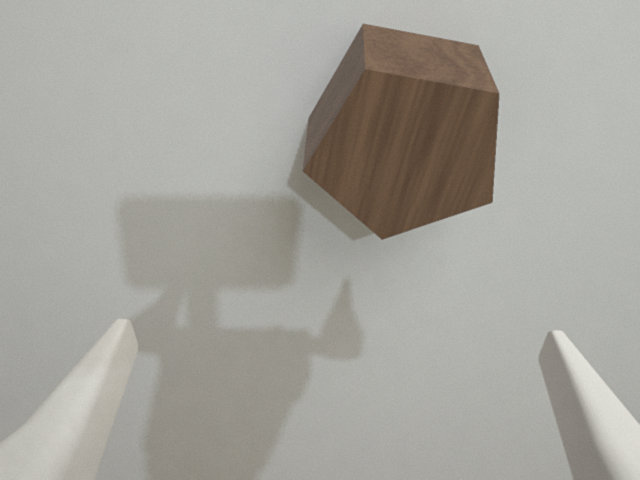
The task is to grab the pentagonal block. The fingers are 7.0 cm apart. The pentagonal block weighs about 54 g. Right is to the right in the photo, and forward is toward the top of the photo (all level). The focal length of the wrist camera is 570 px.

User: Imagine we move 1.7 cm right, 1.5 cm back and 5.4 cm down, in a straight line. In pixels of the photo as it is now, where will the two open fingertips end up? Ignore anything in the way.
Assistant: (270, 210) and (541, 216)

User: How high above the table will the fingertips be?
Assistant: 6.8 cm

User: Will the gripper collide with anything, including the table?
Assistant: No

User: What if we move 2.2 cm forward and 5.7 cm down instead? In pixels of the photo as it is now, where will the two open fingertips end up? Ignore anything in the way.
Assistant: (186, 71) and (501, 76)

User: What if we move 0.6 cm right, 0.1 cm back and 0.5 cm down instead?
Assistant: (175, 313) and (568, 324)
